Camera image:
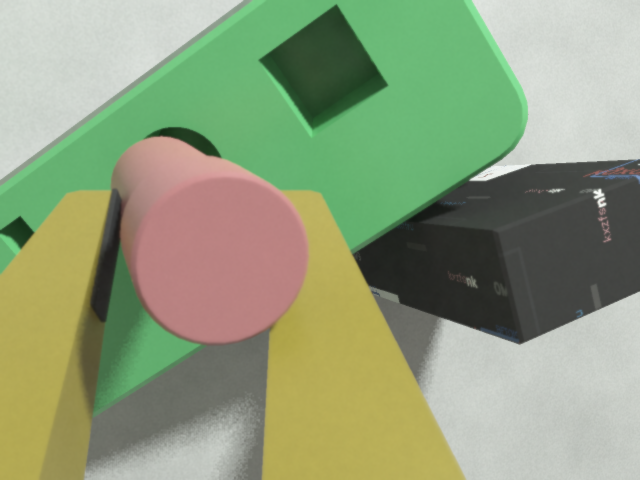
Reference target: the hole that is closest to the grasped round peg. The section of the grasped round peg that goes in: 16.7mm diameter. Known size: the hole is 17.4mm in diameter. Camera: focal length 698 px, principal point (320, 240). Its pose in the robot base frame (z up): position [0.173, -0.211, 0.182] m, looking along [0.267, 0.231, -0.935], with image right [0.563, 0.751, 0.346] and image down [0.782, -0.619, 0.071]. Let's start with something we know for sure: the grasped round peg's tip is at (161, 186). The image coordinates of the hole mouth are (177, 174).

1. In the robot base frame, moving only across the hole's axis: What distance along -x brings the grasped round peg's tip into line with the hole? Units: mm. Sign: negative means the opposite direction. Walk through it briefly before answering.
Move right ≈ 0.9 mm, along [0.56, 0.75, 0.35]
Move toward the bottom of the picture ≈ 0.1 mm, along [0.83, -0.51, -0.24]
x: 0.9 × 0.56 + 0.1 × 0.83 = 0.6 mm
Answer: -0.6

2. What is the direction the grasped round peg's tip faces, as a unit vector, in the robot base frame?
[-0.12, 0.10, -0.99]

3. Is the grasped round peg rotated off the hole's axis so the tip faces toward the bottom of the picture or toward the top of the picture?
Down

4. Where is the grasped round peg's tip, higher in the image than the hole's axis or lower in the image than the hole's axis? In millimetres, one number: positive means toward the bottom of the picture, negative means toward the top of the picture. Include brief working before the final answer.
Tip at (161, 186), hole at (177, 174)
Gap along the axis ≈ 9.0 mm
Pushed straight in, it lands at (172, 173)
Its miss has a component of 0.5 px toward the top of the picture
Scale that way ≈ 5.39 px/mm
Offset = 0.5 / 5.39 = 0.1 mm
Answer: -0.1

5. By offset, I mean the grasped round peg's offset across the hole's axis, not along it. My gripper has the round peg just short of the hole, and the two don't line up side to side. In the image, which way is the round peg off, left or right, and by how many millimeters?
Left, 0.9 mm

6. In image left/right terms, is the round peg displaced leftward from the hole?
Yes

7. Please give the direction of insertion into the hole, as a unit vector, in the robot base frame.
[0.00, 0.42, -0.91]

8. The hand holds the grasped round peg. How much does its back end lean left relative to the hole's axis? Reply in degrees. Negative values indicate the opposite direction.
-20
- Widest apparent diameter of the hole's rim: 98 px
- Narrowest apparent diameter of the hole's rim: 90 px
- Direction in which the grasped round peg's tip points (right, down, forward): [-0.34, -0.23, 0.91]
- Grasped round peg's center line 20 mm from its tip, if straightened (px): (131, 221)
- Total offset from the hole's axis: 0.9 mm
